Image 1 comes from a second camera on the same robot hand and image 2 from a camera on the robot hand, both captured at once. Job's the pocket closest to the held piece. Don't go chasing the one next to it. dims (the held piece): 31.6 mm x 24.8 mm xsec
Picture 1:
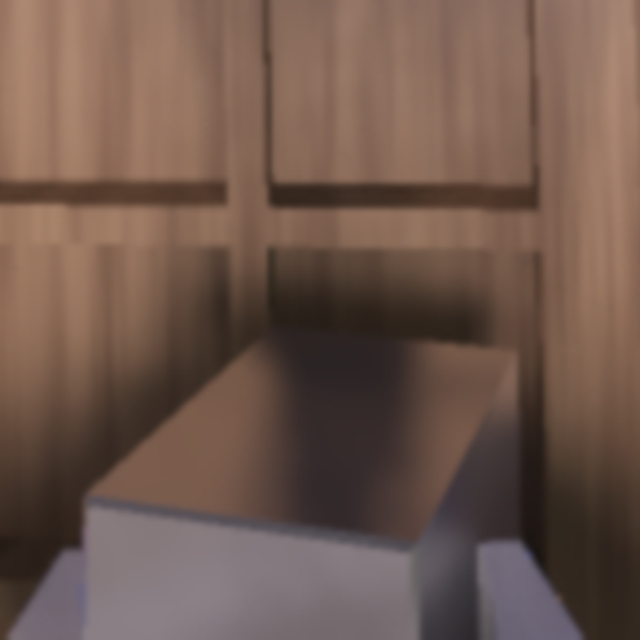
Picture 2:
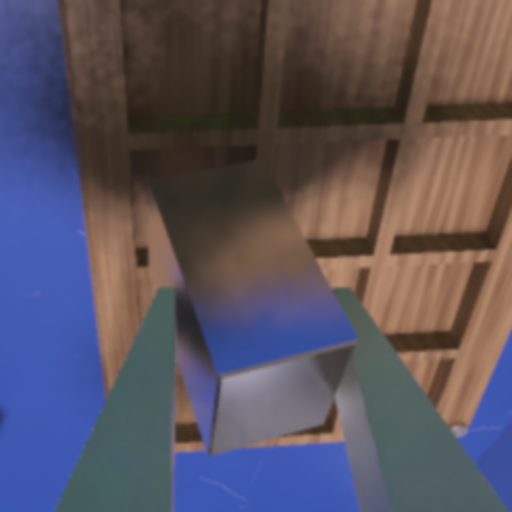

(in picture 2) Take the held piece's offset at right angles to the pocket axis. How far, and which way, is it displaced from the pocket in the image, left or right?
1.8 mm right
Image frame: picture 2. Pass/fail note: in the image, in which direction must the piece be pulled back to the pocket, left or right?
Left
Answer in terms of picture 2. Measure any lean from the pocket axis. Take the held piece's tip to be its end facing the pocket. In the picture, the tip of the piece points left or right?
left
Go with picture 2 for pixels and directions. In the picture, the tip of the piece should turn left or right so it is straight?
right
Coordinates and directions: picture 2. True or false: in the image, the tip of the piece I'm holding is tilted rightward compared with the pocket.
False
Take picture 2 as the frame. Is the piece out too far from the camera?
No
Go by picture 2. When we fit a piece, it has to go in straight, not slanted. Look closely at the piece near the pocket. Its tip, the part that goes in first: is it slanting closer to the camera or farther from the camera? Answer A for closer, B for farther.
A
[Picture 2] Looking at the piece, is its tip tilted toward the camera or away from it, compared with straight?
toward
